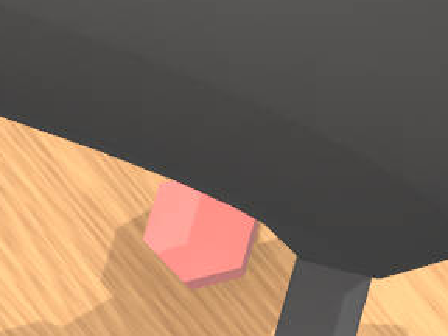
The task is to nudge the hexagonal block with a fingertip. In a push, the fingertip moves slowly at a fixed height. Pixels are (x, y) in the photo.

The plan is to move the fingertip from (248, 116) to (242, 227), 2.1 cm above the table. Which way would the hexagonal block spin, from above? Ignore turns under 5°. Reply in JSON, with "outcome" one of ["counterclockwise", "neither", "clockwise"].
{"outcome": "clockwise"}
